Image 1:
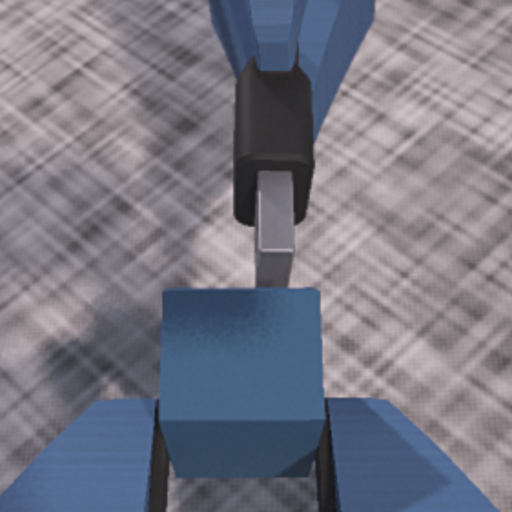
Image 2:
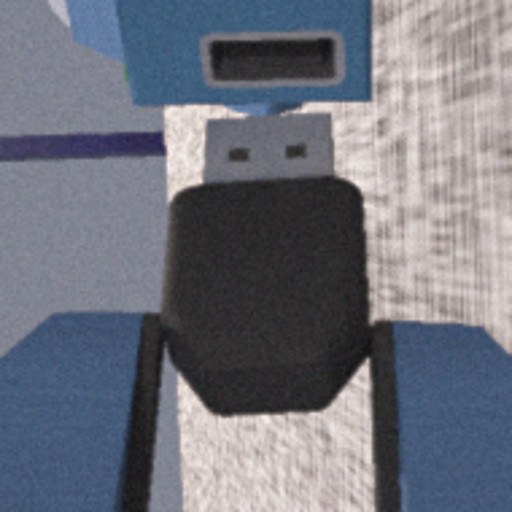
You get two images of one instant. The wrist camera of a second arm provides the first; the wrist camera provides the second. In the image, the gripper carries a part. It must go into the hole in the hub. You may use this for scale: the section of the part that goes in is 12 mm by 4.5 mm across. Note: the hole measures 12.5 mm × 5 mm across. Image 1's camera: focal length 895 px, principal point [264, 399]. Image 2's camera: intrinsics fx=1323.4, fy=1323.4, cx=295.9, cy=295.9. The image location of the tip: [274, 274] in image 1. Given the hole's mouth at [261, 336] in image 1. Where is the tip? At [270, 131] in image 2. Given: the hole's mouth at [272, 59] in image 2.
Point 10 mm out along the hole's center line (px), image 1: [260, 266]
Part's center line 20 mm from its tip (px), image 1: [271, 146]
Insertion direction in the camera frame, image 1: [0.01, 0.94, -0.33]
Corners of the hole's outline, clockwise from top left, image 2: [207, 40], [335, 37], [336, 78], [212, 81]
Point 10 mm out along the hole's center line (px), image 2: [269, 125]
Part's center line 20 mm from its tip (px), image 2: [268, 284]
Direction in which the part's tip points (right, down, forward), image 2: [-0.01, -0.74, 0.68]
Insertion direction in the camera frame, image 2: [0.02, -0.74, 0.68]
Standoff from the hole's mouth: 9 mm
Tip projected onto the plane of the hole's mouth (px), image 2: [273, 73]
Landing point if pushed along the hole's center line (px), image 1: [275, 336]

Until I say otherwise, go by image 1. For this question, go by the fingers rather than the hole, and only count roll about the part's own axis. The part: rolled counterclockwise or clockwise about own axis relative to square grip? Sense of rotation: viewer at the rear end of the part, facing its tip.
Counterclockwise

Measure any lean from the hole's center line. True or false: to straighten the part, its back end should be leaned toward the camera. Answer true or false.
true

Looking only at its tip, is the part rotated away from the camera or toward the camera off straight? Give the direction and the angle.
Toward the camera, 2°

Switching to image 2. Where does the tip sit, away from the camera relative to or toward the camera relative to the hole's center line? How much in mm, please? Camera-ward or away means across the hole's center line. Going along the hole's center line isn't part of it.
2 mm away

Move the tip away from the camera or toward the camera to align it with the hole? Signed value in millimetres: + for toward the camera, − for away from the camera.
2
